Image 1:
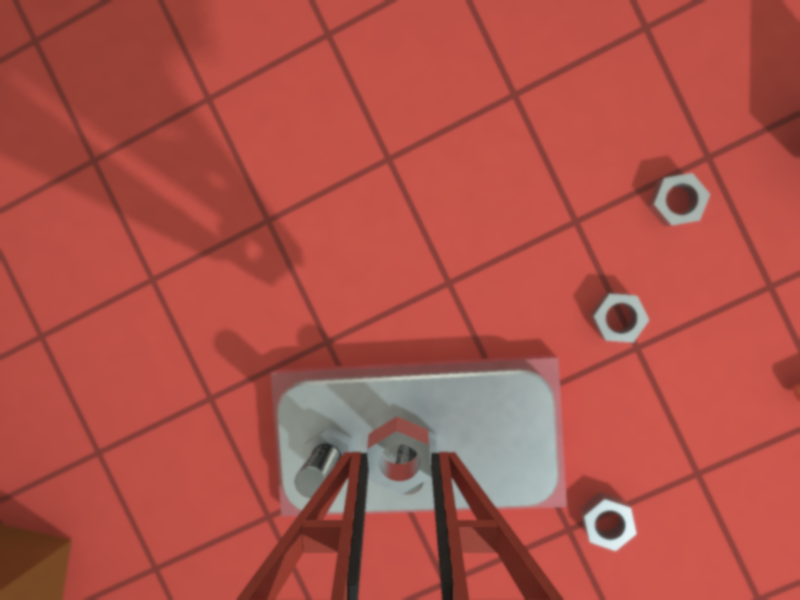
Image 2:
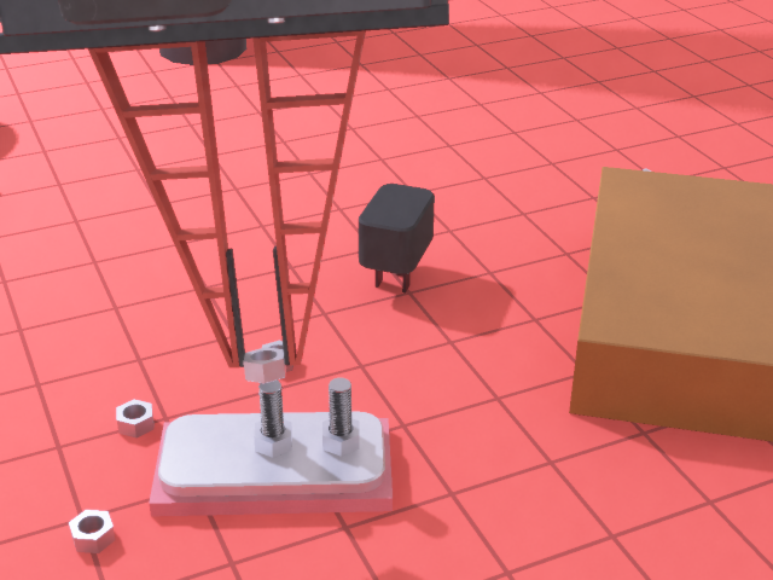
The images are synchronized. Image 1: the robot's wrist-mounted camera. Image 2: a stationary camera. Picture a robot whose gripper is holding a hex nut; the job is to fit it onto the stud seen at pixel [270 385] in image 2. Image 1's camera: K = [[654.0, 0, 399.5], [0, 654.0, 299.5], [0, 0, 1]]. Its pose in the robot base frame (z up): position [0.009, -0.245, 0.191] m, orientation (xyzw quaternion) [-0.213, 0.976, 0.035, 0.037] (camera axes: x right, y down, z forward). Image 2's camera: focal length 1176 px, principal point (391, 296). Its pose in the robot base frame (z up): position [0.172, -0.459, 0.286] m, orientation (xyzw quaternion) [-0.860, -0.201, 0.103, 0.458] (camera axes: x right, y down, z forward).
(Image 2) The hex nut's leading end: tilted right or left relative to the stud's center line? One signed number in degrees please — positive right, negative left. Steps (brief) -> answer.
Leading end at (266, 374)
10 mm back along its center line: (263, 346)
If it were straight, that would be at (264, 350)
The difference has a component of 1.4 px left
At about 3.14 px/mm, that's 1.4 / 3.14 = 0.4 mm
Its tail end leans asin(0.4 / 10) = 2° that way, so its leading end points right
Answer: 2
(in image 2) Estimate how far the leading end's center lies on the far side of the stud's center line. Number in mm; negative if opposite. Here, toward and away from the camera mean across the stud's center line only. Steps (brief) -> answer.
Image 2: leading end at (266, 374), stud at (270, 385)
Image 1: leading end at (399, 446), stud at (407, 479)
Let g be the gap along the axis, d the offset away from image 2's camera, and s the offset to the right in image 2
s ≈ -1.0 mm
In image 2 it looks 3.4 mm out along the axis: 0.79 g + 0.62 d = 3.4
In image 1 it looks -6.2 mm out along the axis: 0.32 g + 0.88 d + 0.35 s = -6.2
Solving: g = 13.3 mm, d = -11.5 mm
Answer: -11.5
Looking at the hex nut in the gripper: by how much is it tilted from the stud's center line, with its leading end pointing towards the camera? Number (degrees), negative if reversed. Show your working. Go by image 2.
If it were straight, the hex nut would be seen about 52° from end-on
It's seen about 67° from end-on
Its tail end leans 67 - 52 = 15° away from the camera, so its leading end points towards the camera
Answer: 15
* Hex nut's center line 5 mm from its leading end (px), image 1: (399, 458)
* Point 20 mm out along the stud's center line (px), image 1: (400, 510)
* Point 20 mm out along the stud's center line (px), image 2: (267, 337)
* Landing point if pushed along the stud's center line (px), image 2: (268, 407)
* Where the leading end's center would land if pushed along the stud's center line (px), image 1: (404, 430)
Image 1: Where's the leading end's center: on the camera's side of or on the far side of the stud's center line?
Camera's side
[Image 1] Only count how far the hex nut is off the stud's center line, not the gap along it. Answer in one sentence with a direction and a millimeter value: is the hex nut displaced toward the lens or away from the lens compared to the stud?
It is displaced 11.0 mm toward the lens.
